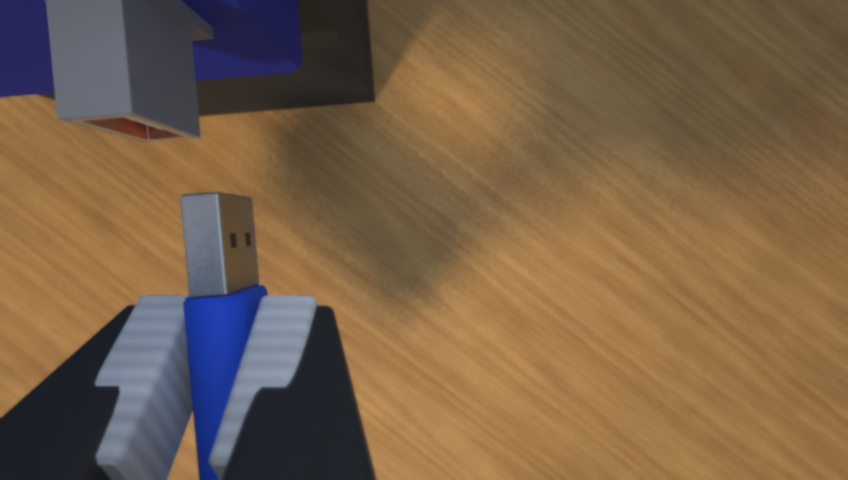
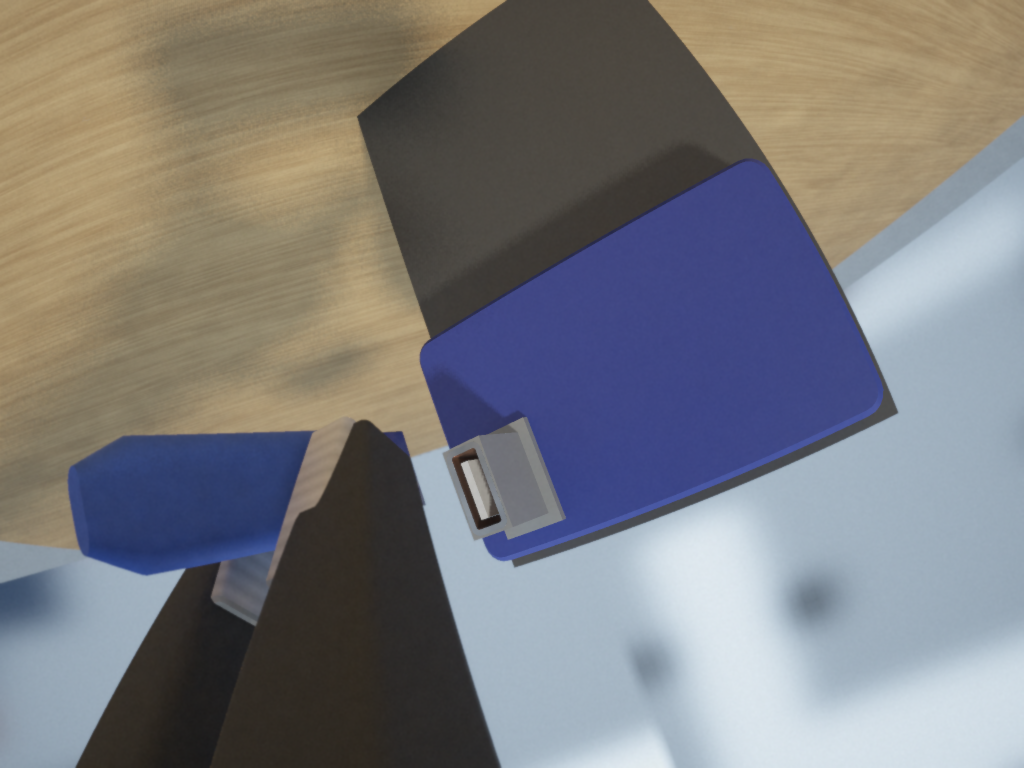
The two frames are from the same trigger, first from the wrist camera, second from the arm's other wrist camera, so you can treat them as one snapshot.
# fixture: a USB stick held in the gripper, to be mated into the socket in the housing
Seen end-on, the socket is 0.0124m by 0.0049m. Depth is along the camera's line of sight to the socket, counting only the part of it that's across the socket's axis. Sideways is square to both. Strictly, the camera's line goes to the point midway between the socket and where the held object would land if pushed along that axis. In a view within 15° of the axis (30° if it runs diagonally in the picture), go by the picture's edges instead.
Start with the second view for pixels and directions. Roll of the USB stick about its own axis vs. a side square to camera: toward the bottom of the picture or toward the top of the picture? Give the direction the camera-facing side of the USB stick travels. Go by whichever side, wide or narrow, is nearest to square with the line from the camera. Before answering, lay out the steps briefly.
Across its tip, its midline runs from (393, 435) to (416, 509)
Square to the camera, that would run from (398, 433) to (410, 510)
So it's rolled about 12° toward the top of the picture
=> Up

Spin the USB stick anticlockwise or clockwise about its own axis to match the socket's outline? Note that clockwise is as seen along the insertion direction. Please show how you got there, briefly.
Across its tip, its midline runs from (393, 435) to (416, 509)
Matched to the socket, that would run from (392, 435) to (417, 509)
So it's rolled about 2° clockwise
=> Anticlockwise

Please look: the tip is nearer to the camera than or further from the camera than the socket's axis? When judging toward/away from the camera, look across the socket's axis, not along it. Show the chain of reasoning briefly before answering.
The second view: tip at (404, 472), socket at (476, 489)
The first view: tip at (219, 195), socket at (137, 129)
Let g be the gap along the axis, d the offset away from the second view's camera, and s the offset downward in the second view
s ≈ -4.6 mm
In the second view it looks 10.1 mm out along the axis: 0.55 g + 0.84 d + 0.04 s = 10.1
In the first view it looks 8.0 mm out along the axis: 0.98 g - 0.06 d - 0.18 s = 8.0
Solving: g = 7.8 mm, d = 7.2 mm
=> Further
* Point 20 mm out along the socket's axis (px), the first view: (153, 303)
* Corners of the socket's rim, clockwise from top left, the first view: (79, 120), (126, 116), (184, 136), (146, 139)
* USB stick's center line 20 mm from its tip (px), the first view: (233, 354)
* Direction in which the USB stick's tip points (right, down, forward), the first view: [-0.08, -1.00, -0.03]
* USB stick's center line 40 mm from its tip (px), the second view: (162, 502)
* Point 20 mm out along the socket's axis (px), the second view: (392, 507)
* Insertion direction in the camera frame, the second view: [0.48, 0.03, 0.88]
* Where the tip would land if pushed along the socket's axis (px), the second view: (434, 467)
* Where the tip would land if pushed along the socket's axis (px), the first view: (213, 133)
